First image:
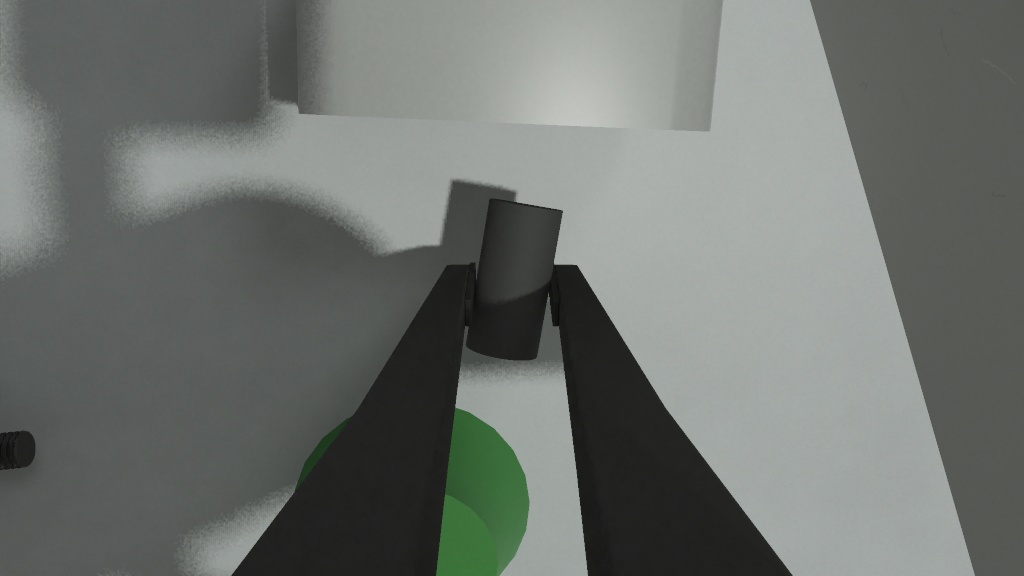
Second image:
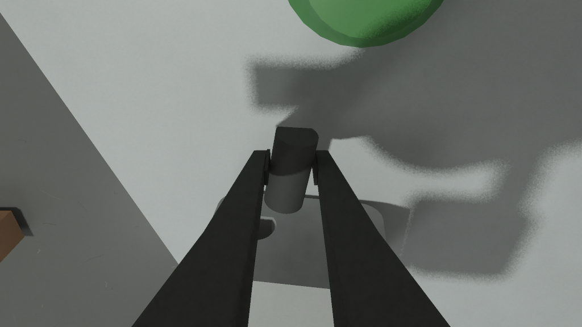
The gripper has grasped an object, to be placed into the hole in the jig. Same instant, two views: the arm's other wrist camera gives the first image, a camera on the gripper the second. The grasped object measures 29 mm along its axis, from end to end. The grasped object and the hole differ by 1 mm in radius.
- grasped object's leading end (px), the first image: (526, 204)
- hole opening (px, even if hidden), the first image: (587, 125)
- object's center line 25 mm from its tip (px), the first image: (505, 329)
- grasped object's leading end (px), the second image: (283, 200)
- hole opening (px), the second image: (254, 224)
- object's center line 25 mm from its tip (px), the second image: (295, 144)
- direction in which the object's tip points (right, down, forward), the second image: [-0.17, 0.80, 0.58]
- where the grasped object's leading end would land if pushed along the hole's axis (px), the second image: (282, 232)
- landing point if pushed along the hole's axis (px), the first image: (530, 122)

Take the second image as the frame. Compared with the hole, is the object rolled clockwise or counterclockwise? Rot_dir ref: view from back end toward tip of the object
counterclockwise

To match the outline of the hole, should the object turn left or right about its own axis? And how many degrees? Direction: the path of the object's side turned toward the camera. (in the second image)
left, 15.3°

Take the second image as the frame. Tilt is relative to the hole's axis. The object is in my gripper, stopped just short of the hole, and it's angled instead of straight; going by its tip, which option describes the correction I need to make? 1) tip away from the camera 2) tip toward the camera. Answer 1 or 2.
2

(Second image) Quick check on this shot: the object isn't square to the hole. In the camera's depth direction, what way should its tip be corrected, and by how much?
Toward the camera, 4.5°

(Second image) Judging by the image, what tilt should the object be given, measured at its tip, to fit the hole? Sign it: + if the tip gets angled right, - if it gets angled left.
7.0°

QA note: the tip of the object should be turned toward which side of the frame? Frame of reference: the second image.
Right

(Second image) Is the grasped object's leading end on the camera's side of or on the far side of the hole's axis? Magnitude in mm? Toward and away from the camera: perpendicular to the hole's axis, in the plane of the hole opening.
camera's side, 4 mm

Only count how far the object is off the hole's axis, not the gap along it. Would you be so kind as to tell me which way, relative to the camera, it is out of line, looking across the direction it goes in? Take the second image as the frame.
Toward the camera

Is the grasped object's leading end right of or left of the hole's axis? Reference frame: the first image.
left

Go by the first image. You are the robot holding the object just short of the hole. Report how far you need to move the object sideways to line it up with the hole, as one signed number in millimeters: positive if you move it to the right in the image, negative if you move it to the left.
+11 mm
